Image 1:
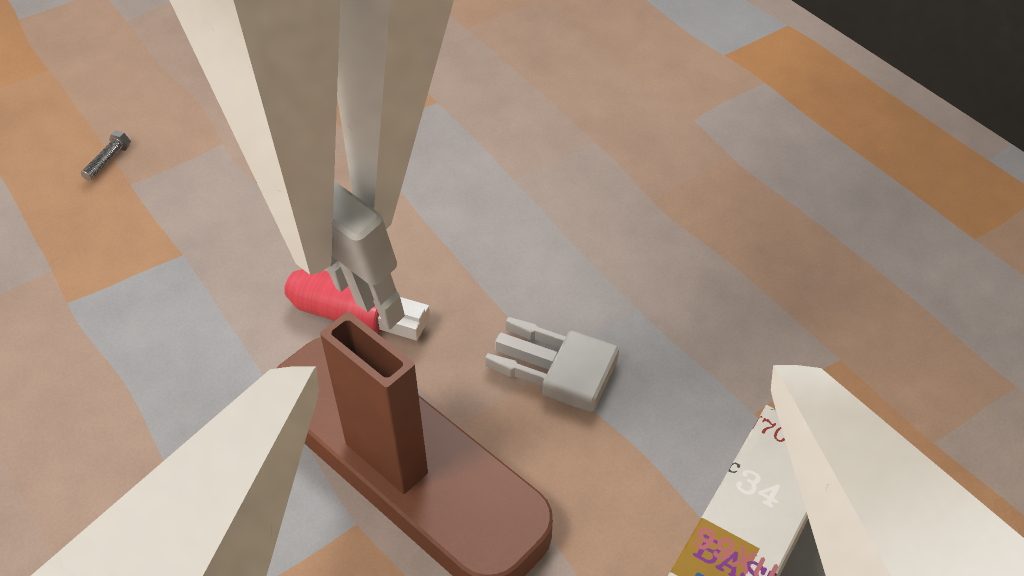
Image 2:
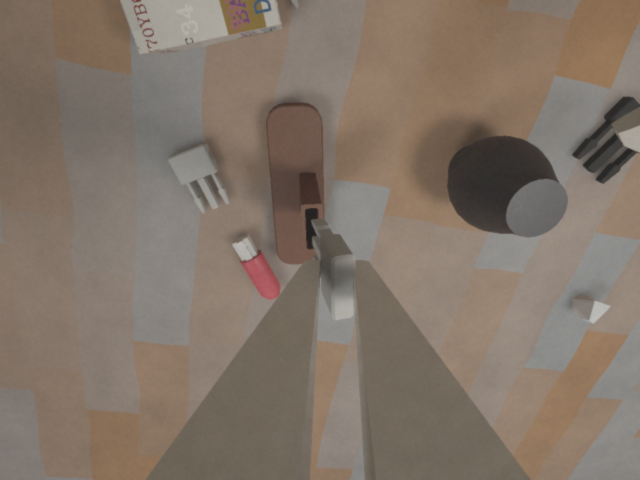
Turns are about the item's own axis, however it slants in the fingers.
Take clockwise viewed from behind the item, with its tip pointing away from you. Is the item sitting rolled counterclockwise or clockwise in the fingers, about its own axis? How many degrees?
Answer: 0°
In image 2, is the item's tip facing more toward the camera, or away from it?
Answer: away
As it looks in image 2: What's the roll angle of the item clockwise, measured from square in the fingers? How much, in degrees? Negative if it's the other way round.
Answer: 0
